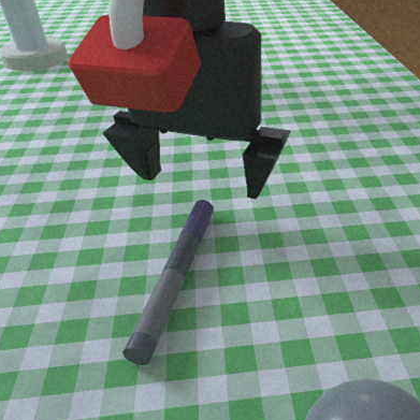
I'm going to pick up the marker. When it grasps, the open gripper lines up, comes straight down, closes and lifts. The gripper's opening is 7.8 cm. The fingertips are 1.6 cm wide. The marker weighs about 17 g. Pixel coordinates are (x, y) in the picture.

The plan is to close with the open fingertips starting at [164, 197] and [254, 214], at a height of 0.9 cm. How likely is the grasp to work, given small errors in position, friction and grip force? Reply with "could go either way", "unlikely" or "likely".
could go either way
